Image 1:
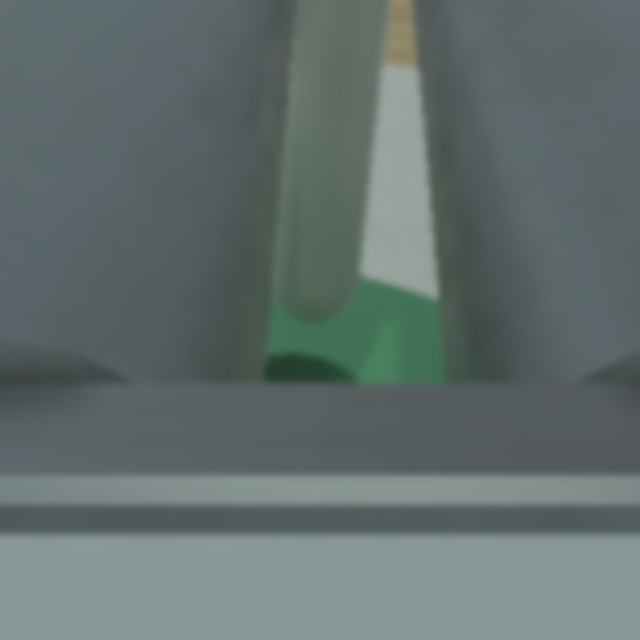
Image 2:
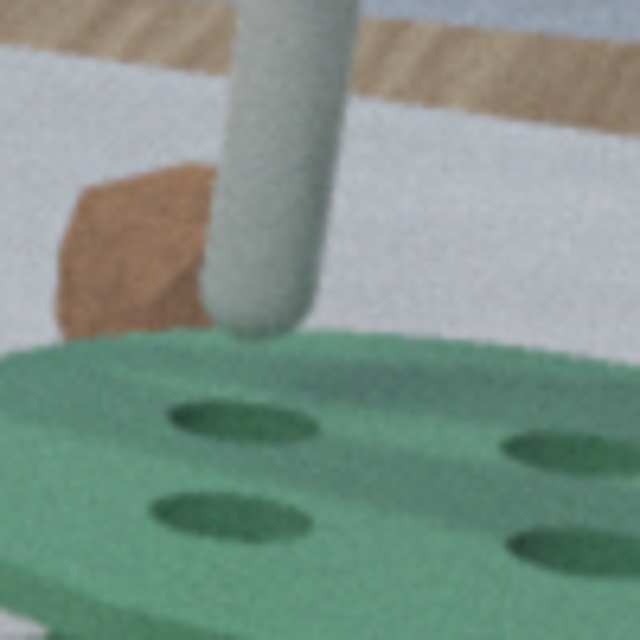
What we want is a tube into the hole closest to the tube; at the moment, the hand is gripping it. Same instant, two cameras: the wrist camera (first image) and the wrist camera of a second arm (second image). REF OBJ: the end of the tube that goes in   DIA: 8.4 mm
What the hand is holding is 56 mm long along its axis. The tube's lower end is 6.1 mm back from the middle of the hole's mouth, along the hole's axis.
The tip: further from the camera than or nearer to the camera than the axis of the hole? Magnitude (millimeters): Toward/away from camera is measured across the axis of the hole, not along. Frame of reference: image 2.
Further, 0.2 mm
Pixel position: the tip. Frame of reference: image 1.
[308, 317]
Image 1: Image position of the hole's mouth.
[299, 386]
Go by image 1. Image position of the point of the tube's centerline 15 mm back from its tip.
[326, 150]
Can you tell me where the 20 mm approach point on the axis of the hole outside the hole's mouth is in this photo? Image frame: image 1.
[323, 164]
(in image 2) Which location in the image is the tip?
[252, 340]
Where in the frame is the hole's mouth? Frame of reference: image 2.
[244, 422]
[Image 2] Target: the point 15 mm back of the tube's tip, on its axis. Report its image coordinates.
[282, 135]
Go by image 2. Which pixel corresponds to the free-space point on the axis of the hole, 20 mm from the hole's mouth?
[283, 152]
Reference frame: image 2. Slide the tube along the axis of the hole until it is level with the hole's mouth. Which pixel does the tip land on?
[240, 421]
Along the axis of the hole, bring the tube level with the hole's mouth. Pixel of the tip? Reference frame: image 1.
[301, 385]
